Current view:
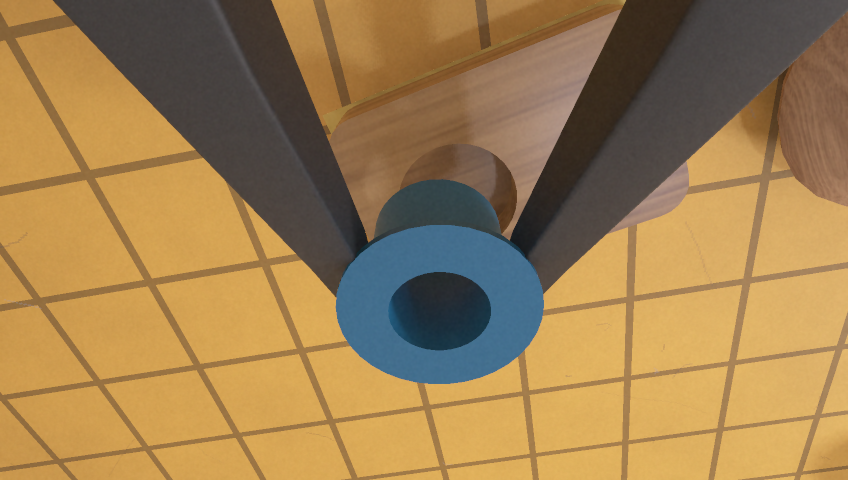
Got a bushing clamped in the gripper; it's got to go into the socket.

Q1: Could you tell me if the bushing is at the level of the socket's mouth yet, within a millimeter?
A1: No
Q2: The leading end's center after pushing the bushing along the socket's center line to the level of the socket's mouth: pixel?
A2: [436, 204]
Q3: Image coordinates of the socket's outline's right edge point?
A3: [517, 195]
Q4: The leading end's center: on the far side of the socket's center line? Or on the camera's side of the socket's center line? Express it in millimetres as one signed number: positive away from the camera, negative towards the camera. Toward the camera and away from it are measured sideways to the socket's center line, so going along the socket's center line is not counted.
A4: 0.2
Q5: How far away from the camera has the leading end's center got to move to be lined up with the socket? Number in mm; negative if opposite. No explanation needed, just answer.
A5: -0.2
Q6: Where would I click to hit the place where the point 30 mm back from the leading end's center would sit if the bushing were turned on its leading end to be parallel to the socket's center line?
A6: [439, 296]
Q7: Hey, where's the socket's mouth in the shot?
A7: [457, 201]
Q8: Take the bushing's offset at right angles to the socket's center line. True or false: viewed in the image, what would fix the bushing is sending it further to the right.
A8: True
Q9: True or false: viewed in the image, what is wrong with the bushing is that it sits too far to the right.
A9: False
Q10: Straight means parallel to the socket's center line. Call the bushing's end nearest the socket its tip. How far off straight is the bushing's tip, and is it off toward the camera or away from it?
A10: 6°, toward the camera
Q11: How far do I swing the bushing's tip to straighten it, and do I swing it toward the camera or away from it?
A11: 6°, away from the camera
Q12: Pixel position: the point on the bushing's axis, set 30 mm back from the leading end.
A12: [439, 307]
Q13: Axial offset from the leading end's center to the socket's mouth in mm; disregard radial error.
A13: 21.4 mm
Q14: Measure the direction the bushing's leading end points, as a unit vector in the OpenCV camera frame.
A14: [0.01, -0.55, 0.84]
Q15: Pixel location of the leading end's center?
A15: [437, 235]
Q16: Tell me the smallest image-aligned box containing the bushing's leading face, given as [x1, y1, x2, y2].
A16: [375, 179, 499, 283]
